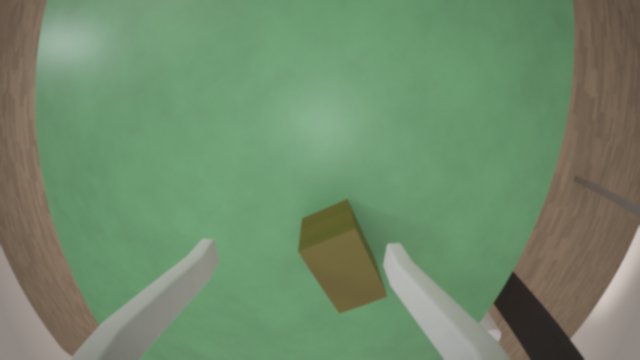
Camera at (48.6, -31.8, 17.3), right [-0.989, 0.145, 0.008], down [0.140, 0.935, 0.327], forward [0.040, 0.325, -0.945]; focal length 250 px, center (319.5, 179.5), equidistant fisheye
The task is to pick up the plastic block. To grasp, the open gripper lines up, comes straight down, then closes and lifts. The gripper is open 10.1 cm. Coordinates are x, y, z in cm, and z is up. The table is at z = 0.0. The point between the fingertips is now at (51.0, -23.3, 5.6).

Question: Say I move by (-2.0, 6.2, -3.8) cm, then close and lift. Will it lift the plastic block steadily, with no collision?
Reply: No
